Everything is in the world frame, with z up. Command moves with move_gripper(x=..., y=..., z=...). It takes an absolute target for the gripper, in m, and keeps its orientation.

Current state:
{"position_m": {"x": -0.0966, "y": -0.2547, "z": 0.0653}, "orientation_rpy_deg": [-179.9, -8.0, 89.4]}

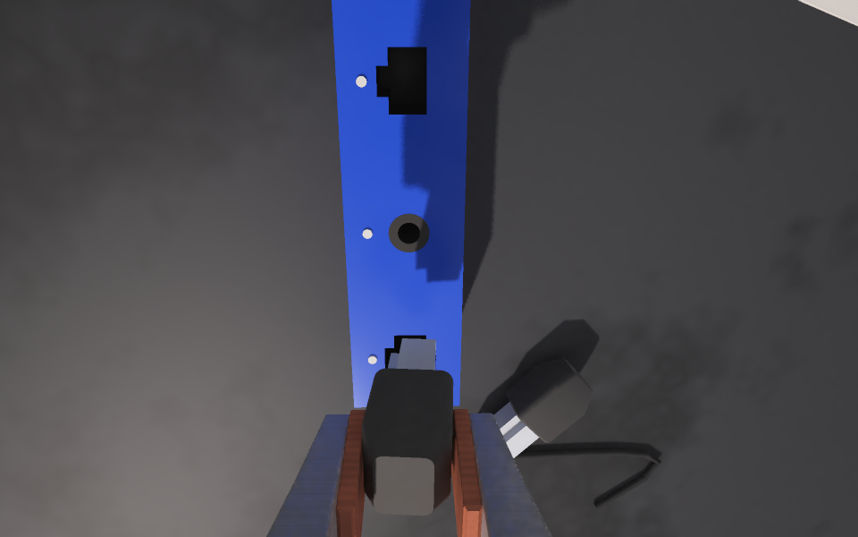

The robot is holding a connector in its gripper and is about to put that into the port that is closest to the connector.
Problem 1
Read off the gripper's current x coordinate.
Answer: -0.0966
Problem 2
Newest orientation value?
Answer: [-179.9, -8.0, 89.4]
